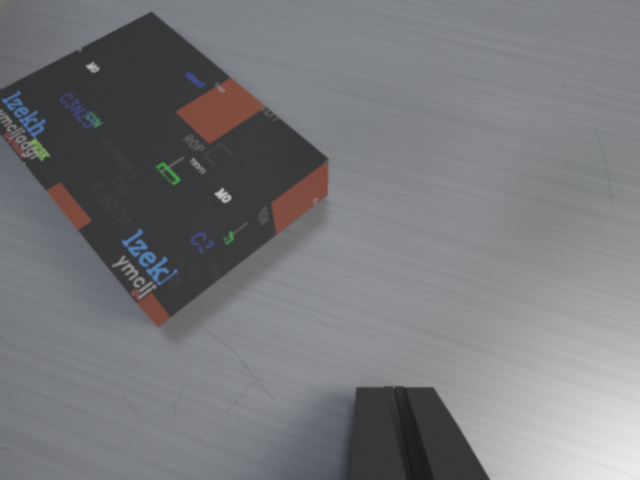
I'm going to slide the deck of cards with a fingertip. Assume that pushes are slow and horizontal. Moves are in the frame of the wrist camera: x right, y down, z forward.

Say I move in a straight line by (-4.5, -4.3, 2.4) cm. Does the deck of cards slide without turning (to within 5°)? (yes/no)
yes
